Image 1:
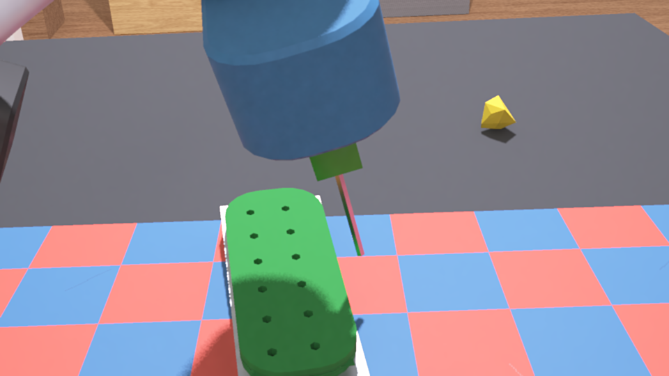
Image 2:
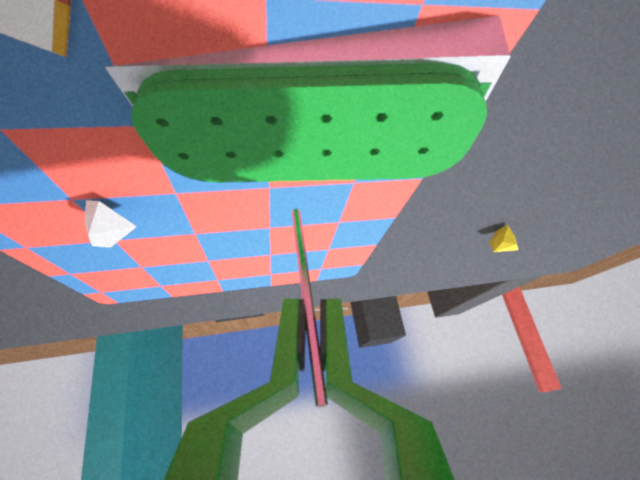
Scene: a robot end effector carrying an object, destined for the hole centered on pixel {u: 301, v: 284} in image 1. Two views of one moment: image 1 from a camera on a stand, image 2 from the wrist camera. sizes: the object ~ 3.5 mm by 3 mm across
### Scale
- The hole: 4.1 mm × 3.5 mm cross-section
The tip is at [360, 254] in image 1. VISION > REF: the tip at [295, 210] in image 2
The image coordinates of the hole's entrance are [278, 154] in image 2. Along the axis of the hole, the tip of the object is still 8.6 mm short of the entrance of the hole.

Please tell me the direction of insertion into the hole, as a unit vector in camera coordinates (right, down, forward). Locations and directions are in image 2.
[-0.01, -0.92, 0.40]

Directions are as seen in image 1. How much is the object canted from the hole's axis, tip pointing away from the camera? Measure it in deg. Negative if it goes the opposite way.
-6

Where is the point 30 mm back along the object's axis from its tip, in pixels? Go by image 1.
[343, 192]

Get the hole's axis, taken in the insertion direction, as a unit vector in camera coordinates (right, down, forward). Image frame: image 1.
[0.00, 0.80, 0.60]

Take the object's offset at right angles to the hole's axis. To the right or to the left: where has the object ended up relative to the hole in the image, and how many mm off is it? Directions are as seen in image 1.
To the right, 24 mm

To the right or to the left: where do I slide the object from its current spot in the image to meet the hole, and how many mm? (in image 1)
To the left, 24 mm

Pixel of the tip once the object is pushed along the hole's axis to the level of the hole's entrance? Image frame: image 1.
[360, 269]

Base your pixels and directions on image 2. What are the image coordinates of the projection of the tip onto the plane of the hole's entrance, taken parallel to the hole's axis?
[296, 192]

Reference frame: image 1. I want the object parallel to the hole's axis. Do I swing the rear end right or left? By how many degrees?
right, 14 deg

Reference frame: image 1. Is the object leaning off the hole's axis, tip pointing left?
no

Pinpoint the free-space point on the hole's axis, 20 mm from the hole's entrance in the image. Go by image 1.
[300, 246]

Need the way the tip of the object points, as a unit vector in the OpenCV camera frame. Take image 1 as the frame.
[0.24, 0.83, 0.50]

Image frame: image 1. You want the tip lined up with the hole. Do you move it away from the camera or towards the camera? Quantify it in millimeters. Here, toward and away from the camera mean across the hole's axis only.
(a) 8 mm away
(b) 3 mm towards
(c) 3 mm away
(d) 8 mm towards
d

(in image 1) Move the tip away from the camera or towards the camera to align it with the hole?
towards

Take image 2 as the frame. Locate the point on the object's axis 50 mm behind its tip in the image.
[311, 329]

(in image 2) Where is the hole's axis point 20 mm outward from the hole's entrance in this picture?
[275, 204]

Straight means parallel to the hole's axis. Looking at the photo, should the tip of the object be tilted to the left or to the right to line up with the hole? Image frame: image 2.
To the right.

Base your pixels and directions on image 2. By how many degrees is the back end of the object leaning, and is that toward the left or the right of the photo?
6°, toward the right.
